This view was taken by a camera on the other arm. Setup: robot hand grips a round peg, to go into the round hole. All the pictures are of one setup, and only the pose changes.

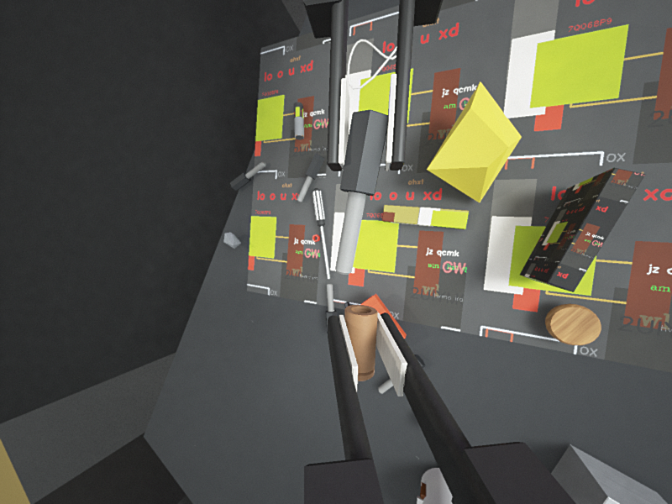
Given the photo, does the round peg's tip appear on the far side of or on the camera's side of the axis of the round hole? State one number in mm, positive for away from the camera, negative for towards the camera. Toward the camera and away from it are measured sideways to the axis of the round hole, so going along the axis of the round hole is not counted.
7.5

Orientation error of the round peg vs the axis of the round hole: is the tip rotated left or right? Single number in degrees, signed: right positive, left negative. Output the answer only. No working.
-8

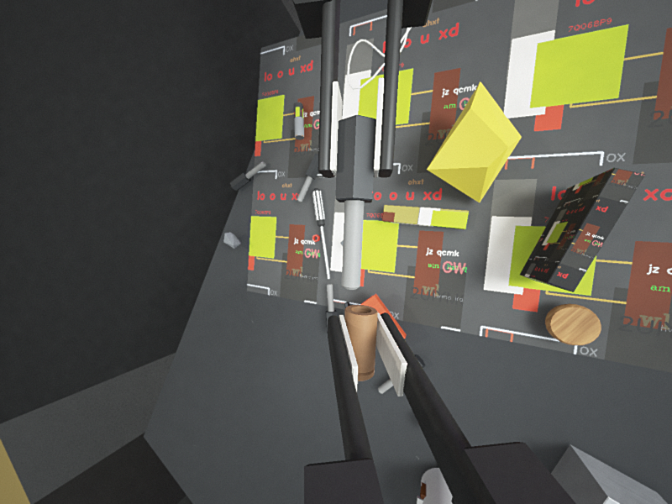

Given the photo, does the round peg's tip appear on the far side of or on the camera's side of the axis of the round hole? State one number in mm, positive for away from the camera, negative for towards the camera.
-2.7

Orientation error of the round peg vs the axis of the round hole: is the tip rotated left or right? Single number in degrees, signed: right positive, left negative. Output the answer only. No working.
0

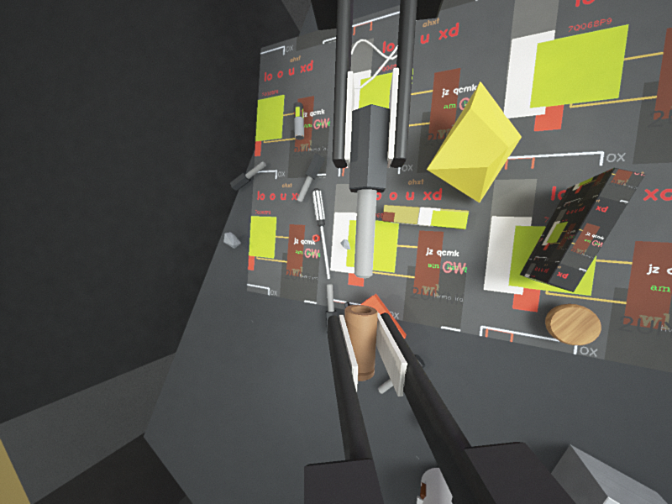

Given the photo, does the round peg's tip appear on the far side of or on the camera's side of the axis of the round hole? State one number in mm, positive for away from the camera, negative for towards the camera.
0.0

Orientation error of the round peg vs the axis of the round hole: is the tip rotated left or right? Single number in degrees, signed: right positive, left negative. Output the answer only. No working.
0
